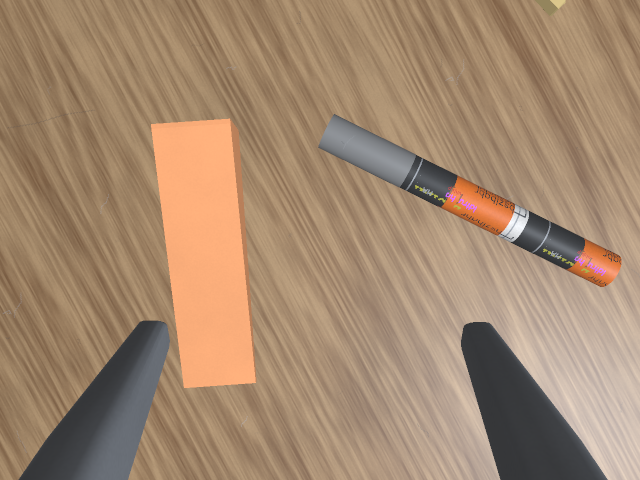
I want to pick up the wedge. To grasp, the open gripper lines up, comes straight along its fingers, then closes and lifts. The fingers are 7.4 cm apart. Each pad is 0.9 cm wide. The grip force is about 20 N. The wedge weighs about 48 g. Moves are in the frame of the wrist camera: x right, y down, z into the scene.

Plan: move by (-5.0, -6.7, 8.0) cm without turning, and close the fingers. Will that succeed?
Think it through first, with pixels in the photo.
Open fingertips: (98, 131) and (284, 132)
Their height above the table: 3.2 cm
Way in: clear.
Between the pads: nothing. They close 0.6 cm short of it.
Answer: No

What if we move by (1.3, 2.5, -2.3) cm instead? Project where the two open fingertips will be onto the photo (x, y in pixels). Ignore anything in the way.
(202, 469) and (553, 470)

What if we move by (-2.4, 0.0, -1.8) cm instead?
(35, 347) and (372, 348)

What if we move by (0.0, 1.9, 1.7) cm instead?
(184, 389) and (446, 390)

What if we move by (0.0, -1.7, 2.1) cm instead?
(188, 263) and (443, 265)
